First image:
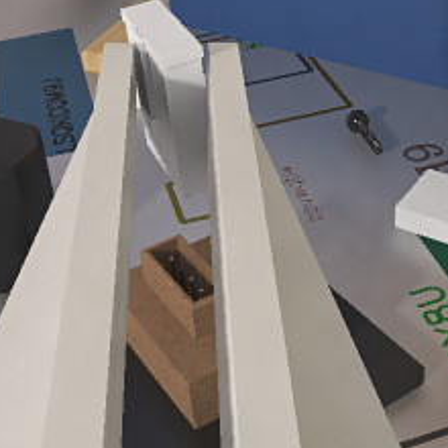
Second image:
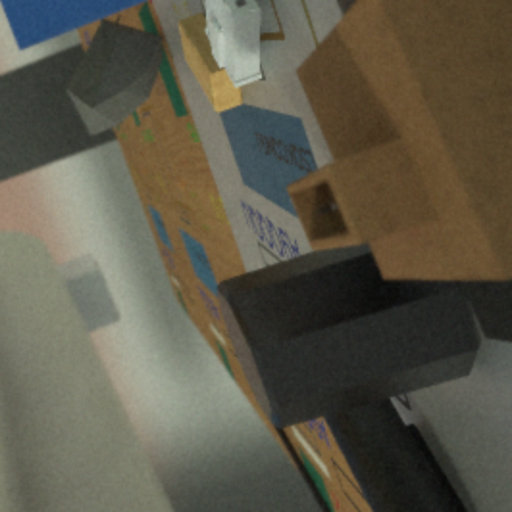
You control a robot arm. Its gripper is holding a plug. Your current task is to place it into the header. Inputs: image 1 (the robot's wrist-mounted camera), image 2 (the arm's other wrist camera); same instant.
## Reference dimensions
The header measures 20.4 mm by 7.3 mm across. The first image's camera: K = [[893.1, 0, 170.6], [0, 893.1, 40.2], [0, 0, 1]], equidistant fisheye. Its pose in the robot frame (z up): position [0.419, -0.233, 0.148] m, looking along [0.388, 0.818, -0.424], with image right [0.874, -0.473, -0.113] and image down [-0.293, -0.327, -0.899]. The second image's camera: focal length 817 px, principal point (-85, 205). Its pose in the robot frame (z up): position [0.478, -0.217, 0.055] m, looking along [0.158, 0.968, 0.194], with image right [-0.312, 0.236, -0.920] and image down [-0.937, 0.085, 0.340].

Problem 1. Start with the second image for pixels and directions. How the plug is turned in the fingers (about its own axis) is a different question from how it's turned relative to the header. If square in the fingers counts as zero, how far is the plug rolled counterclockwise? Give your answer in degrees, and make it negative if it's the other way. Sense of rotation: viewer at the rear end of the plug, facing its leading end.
20
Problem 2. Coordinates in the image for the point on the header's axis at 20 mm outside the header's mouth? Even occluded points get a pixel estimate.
(166, 262)
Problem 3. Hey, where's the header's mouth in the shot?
(317, 212)
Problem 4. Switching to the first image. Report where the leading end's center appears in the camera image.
(181, 165)
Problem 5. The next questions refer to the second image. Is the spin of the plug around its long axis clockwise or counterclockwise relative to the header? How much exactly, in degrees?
8 degrees clockwise
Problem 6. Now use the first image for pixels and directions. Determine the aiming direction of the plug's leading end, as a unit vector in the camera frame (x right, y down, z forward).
[0.14, 0.88, 0.46]
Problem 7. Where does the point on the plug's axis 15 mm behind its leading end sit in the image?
(170, 97)
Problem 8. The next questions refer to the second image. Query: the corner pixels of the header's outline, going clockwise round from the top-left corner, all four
(290, 193), (325, 176), (350, 234), (310, 242)
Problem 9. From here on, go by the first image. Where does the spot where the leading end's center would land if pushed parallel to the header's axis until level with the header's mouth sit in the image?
(196, 280)
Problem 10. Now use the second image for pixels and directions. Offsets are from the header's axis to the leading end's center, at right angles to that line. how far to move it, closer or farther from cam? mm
farther, 5 mm
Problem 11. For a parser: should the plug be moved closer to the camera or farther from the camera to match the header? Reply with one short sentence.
It should be moved farther from the camera.
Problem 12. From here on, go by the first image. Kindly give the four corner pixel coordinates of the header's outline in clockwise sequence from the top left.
(147, 250), (177, 237), (225, 287), (194, 302)
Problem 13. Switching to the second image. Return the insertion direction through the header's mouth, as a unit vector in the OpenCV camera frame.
[0.92, -0.34, -0.19]
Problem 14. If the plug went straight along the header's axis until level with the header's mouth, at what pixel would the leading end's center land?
(326, 209)
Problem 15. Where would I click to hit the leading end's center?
(105, 283)
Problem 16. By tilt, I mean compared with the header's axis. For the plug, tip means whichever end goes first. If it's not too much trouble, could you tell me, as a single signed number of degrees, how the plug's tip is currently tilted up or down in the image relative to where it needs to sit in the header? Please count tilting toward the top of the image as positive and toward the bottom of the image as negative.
+2°
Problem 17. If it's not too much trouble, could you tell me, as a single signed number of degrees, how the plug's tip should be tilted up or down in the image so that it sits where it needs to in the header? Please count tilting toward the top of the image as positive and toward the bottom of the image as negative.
-2°
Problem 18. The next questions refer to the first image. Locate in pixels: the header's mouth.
(185, 268)
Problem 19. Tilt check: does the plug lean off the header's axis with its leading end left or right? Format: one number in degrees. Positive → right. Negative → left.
1
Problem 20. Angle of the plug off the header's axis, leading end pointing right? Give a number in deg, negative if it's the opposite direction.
1
